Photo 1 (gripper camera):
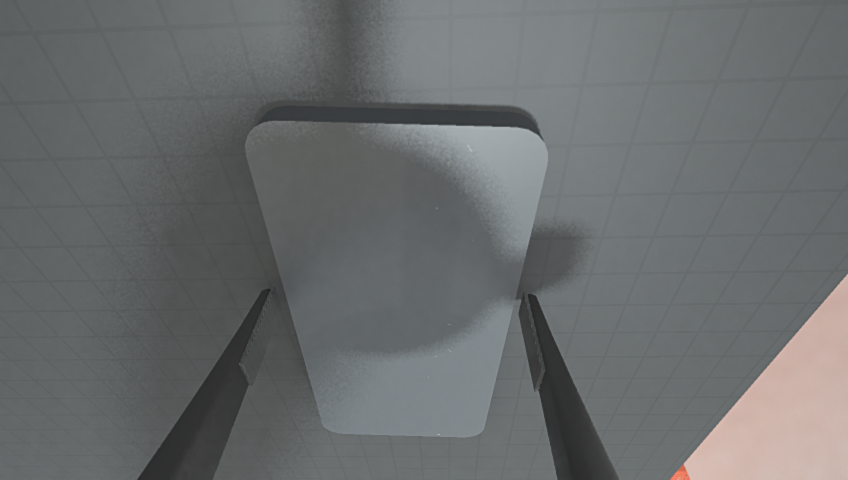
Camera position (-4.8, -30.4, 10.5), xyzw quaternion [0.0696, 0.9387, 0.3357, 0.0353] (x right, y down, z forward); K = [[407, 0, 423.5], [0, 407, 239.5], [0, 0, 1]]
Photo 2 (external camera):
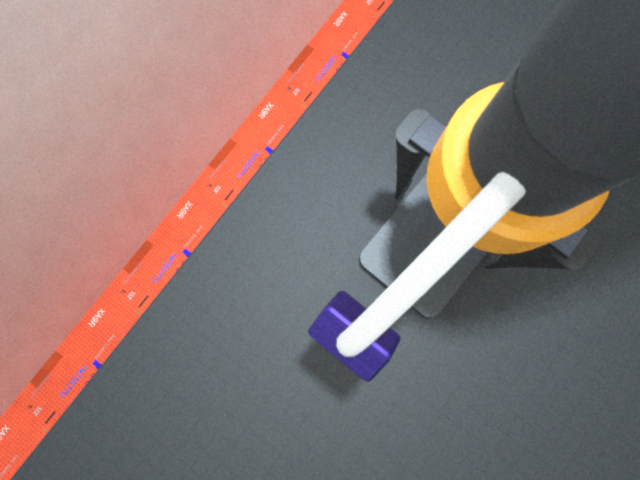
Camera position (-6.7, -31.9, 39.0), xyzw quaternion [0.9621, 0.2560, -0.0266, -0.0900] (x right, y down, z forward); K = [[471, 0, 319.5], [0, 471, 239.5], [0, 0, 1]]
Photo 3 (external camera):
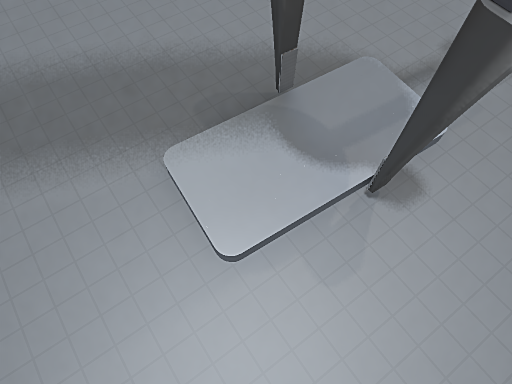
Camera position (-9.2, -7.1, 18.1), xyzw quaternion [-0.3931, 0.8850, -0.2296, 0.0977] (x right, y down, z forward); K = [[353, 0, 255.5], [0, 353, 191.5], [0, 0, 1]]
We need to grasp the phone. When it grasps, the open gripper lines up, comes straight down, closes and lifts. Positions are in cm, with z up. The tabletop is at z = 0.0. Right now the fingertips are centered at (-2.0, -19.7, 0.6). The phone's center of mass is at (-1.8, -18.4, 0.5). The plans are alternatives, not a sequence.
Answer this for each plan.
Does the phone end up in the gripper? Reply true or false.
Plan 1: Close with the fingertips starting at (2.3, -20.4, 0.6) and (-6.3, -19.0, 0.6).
true
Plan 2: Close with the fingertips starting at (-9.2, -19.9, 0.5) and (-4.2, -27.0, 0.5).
false
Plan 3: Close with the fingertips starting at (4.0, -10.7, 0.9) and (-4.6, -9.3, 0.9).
false
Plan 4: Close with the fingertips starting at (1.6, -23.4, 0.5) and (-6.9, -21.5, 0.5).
true
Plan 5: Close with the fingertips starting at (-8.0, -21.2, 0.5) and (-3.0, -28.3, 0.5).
false
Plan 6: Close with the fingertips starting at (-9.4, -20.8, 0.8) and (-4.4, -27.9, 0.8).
false
